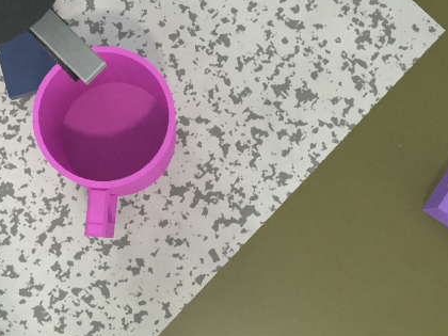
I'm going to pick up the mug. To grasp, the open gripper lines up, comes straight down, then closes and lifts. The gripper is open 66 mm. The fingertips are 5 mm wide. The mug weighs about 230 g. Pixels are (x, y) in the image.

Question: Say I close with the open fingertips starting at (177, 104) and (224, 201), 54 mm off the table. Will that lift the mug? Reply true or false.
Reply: false
